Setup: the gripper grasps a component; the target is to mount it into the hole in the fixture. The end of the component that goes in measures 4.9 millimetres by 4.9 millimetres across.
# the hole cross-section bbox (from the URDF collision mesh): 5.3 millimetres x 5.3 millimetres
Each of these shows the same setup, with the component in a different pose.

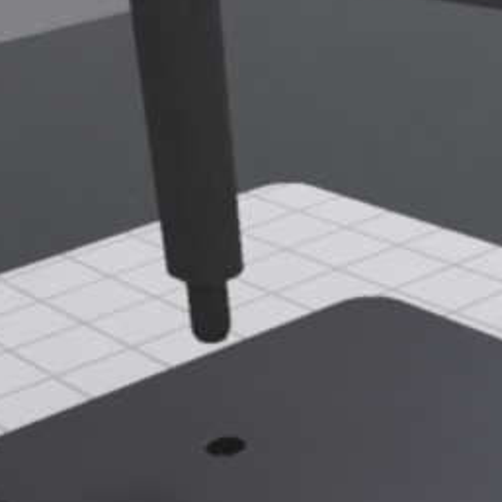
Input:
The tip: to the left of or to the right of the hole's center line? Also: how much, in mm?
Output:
0.0 mm
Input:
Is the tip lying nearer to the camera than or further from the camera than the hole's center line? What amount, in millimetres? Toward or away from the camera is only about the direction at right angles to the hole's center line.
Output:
0.0 mm
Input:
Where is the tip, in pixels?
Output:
[212, 337]
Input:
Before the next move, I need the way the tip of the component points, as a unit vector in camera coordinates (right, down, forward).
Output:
[0.09, 0.86, 0.51]
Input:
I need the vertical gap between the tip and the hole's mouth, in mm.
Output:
15.6 mm

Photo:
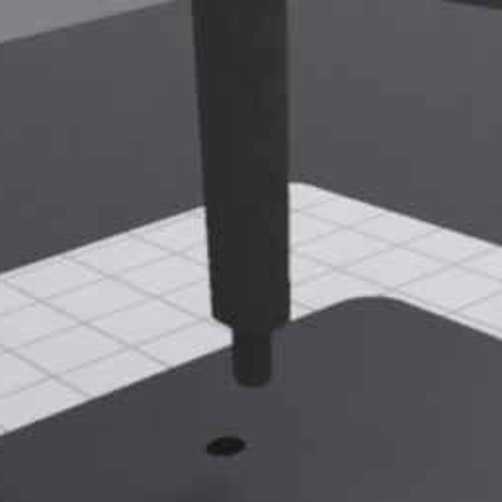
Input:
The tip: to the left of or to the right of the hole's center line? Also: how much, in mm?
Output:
Right, 4.5 mm
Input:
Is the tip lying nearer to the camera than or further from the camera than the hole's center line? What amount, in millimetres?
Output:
Nearer, 3.8 mm
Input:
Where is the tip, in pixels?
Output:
[253, 380]
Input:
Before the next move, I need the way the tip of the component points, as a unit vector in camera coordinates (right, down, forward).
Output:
[0.03, 0.83, 0.55]
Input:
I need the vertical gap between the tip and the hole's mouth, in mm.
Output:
10.8 mm

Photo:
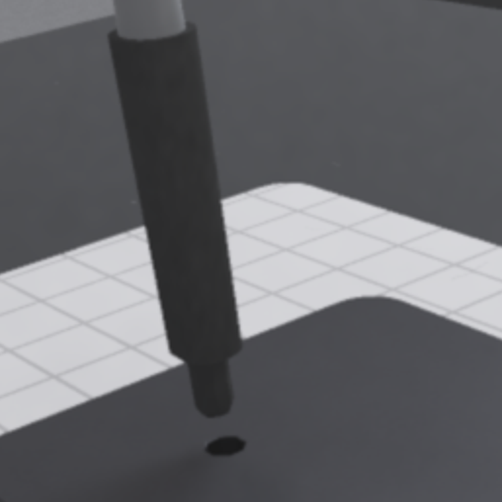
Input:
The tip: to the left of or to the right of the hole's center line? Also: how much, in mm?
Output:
Left, 0.6 mm
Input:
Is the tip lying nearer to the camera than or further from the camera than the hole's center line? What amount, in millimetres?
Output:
Further, 0.9 mm
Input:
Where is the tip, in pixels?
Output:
[216, 410]
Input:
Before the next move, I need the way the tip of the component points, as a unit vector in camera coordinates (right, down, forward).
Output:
[0.13, 0.85, 0.51]
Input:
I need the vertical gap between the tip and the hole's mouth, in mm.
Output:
4.8 mm

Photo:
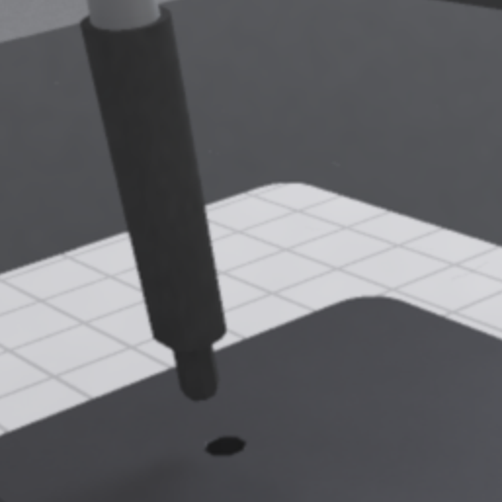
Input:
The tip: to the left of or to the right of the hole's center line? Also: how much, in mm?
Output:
Left, 2.2 mm
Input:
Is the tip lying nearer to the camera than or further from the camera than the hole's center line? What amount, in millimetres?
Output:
Further, 1.3 mm
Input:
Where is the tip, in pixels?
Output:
[201, 393]
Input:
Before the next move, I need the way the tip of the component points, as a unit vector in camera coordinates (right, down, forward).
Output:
[0.15, 0.80, 0.57]
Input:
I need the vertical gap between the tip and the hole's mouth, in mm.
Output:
7.4 mm

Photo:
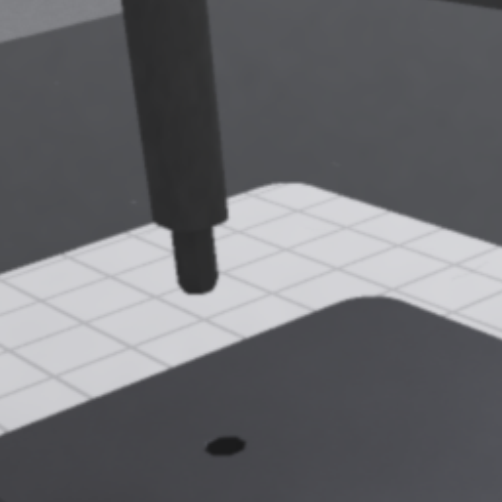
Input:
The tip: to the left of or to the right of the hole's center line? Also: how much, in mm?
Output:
Left, 1.0 mm
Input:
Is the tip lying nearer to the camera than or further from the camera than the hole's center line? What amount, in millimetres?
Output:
Further, 1.3 mm
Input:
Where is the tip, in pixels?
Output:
[199, 290]
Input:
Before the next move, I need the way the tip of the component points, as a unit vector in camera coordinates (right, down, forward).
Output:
[0.10, 0.88, 0.46]
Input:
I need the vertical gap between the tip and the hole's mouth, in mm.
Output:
21.7 mm

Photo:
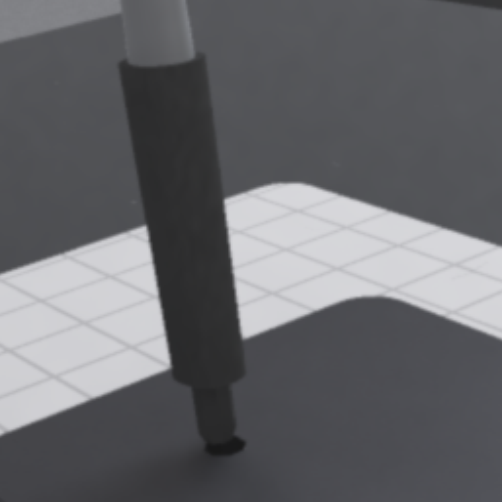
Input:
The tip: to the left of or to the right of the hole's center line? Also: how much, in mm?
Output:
Left, 0.7 mm
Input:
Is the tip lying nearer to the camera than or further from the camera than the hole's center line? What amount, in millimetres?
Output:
Further, 0.9 mm
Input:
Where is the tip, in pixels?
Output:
[219, 437]
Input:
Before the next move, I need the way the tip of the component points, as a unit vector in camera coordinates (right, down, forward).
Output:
[0.12, 0.88, 0.45]
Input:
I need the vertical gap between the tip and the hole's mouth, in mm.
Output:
0.8 mm

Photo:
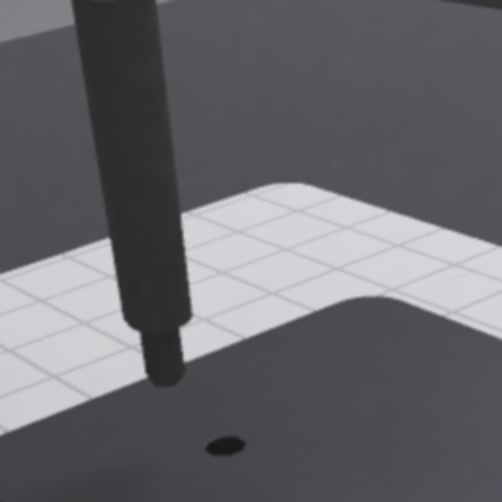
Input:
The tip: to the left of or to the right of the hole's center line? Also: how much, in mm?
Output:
Left, 6.6 mm
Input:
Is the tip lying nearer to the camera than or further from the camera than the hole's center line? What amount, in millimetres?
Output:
Further, 2.1 mm
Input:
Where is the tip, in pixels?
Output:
[166, 380]
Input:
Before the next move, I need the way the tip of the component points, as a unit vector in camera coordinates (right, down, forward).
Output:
[0.09, 0.85, 0.52]
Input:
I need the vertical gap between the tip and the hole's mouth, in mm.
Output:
9.5 mm

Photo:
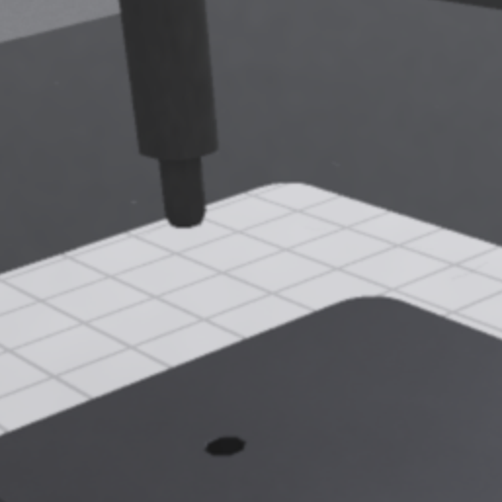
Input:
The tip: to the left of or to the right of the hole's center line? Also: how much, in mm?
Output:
Left, 1.5 mm
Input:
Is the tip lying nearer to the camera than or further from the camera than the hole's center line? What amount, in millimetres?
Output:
Further, 3.0 mm
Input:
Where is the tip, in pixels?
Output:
[187, 224]
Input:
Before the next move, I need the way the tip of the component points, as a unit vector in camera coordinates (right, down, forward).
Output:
[0.09, 0.89, 0.45]
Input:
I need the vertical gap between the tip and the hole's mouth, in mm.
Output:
29.8 mm
